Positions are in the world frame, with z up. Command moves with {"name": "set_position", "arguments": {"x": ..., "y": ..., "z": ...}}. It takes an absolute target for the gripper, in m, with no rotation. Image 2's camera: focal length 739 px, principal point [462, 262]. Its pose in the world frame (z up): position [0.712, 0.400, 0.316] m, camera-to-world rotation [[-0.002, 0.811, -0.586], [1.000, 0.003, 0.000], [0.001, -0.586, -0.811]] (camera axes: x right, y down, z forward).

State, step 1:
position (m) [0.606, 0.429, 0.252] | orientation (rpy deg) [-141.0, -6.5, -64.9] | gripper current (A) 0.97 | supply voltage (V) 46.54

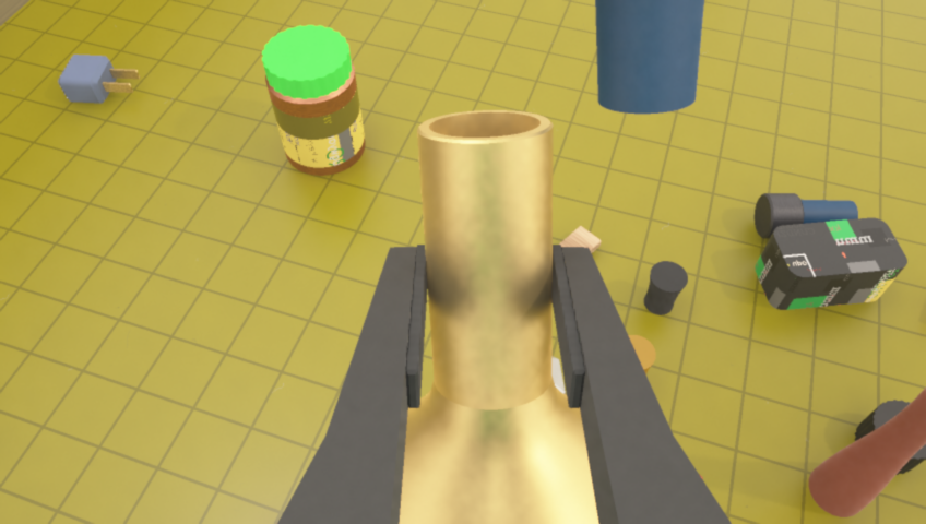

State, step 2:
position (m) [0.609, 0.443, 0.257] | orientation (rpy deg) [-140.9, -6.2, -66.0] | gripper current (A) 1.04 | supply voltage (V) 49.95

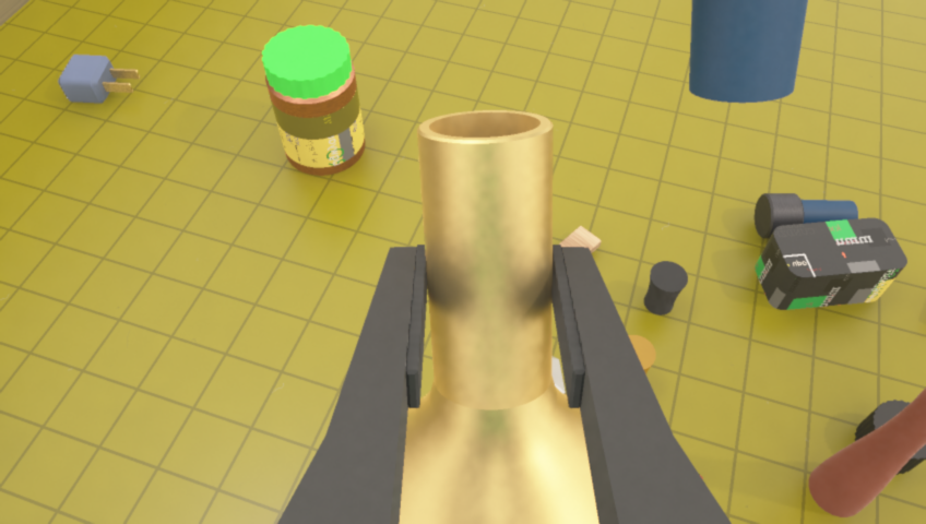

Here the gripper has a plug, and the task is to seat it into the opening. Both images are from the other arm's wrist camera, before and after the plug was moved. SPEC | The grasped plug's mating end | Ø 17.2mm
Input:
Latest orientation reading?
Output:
[-140.9, -6.2, -66.0]
